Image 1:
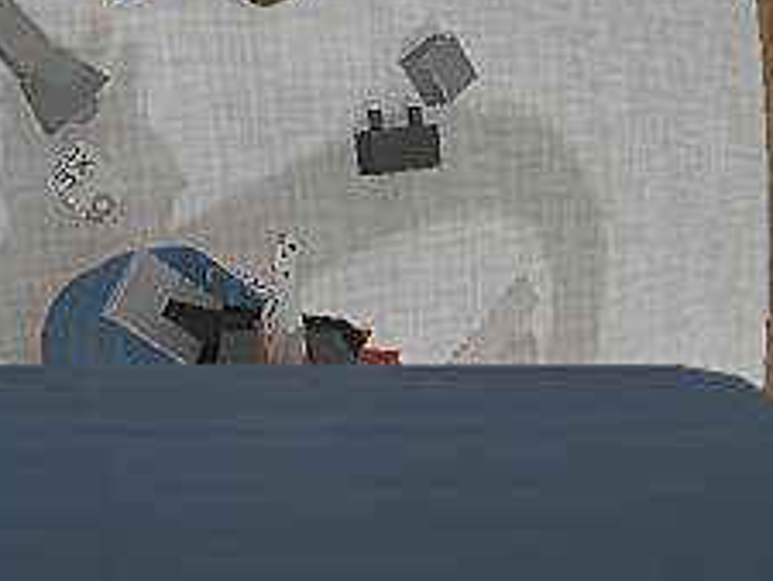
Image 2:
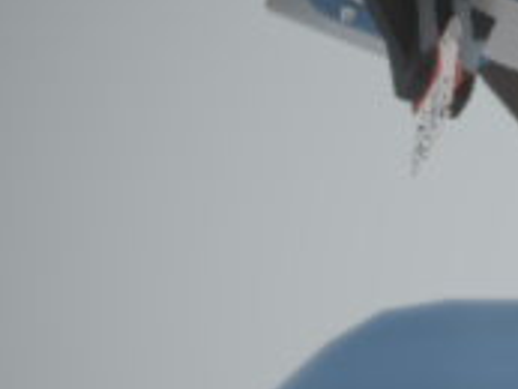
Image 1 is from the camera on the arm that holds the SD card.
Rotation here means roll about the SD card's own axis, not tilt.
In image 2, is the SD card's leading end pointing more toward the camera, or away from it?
toward
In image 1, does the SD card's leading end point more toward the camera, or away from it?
away
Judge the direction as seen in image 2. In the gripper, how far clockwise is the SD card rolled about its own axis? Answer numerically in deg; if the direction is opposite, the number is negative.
-9
